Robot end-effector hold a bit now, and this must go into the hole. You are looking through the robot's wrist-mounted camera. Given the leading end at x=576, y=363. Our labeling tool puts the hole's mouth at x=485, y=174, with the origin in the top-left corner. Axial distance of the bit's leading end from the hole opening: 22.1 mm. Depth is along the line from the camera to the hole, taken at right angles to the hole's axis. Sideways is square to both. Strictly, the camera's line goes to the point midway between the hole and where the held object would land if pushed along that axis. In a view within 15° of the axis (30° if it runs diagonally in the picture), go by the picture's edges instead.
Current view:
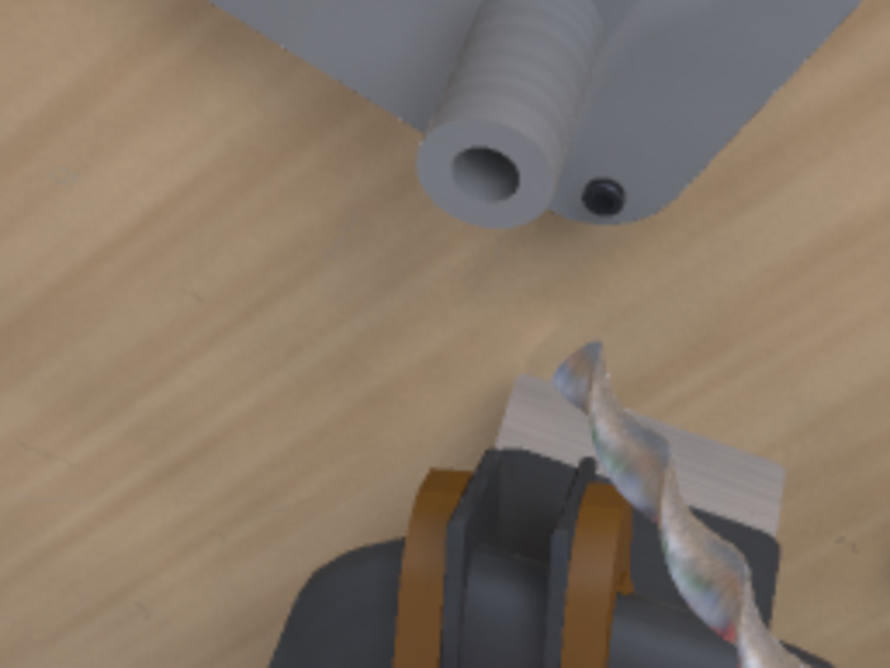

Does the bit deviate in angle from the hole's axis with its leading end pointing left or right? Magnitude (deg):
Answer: left, 31°
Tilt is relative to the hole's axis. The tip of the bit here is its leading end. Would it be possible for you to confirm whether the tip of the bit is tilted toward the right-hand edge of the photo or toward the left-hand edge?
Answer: It is tilted toward the left-hand edge.
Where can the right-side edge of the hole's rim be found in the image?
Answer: x=519, y=185
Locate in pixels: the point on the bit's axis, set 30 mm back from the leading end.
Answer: x=758, y=645
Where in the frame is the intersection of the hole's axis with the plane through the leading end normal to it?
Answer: x=419, y=353
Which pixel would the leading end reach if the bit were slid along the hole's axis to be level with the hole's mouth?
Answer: x=626, y=184
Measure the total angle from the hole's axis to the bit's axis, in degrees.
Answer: 33°
